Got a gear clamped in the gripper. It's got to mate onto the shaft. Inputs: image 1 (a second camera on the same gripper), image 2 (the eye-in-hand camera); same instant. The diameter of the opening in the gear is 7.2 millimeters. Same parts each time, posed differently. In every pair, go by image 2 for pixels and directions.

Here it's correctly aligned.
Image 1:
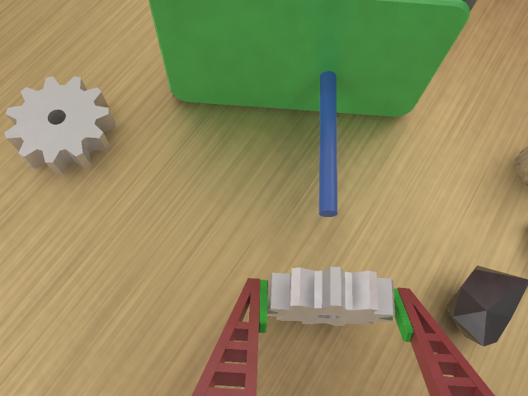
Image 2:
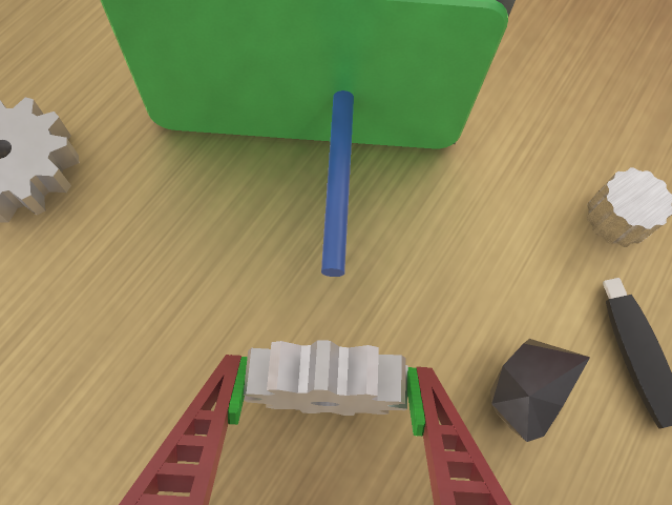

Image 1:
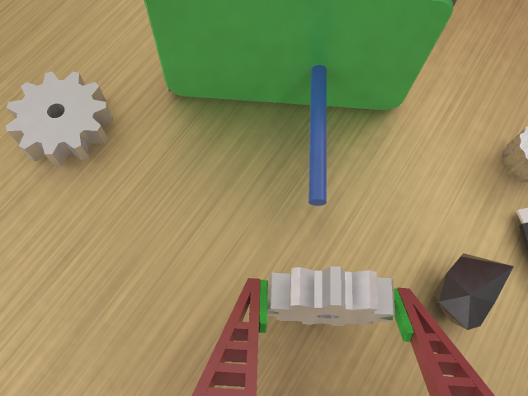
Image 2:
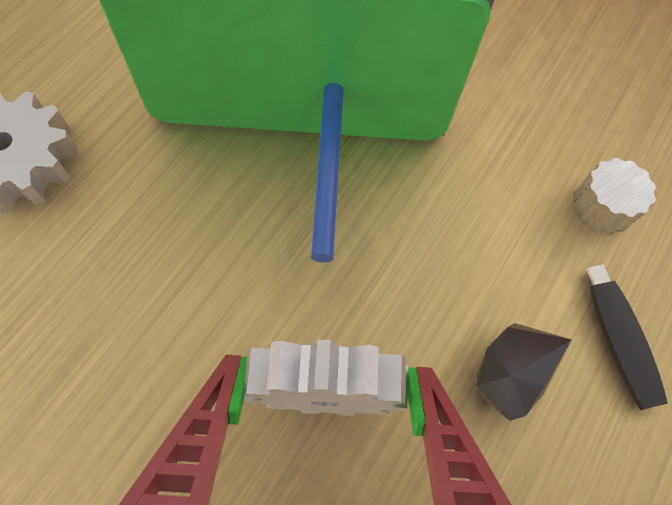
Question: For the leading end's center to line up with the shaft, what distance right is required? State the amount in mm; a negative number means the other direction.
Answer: -3

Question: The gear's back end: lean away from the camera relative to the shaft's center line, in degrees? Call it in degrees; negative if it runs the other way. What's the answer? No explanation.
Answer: 0

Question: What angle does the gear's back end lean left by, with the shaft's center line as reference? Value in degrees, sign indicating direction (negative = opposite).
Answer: 0

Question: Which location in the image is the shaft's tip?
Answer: (322, 258)

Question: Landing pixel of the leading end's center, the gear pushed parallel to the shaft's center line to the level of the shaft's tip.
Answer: (334, 254)
